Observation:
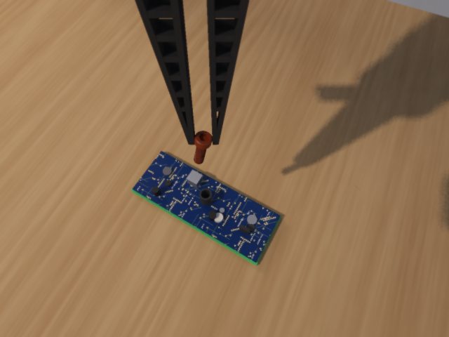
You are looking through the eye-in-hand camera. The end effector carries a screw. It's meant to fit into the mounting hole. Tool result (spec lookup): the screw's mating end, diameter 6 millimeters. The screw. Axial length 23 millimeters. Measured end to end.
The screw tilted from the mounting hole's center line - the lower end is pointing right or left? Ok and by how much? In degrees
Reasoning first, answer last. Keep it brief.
Lower end at [198, 160]
20 mm back along its center line: [203, 140]
If it were straight, that would be at [196, 142]
The difference has a component of 7.3 px right
At about 1.92 px/mm, that's 7.3 / 1.92 = 3.8 mm
Its top leans asin(3.8 / 20) = 11° that way, so its lower end points left
So: 11 degrees left
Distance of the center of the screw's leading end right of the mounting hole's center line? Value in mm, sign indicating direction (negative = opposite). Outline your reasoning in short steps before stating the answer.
Lower end at [198, 160], mounting hole at [205, 194]
Gap along the axis ≈ 69.6 mm
Pushed straight in, it lands at [204, 200]
Its miss has a component of 1.7 px left
Scale that way ≈ 1.27 px/mm
Offset = 1.7 / 1.27 = 1.3 mm
So: -1.3
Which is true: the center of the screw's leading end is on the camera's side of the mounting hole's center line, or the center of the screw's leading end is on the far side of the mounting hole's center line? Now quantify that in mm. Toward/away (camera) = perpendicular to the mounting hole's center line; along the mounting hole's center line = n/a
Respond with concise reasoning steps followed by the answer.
Lower end at [198, 160], mounting hole at [205, 194]
Gap along the axis ≈ 69.6 mm
Pushed straight in, it lands at [204, 200]
Its miss has a component of 6.2 px towards the camera
Scale that way ≈ 1.2 px/mm
Offset = 6.2 / 1.2 = 5.2 mm
So: 5.2 mm to the camera's side
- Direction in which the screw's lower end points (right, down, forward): [-0.18, 0.50, 0.85]
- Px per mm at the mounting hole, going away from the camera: 1.2
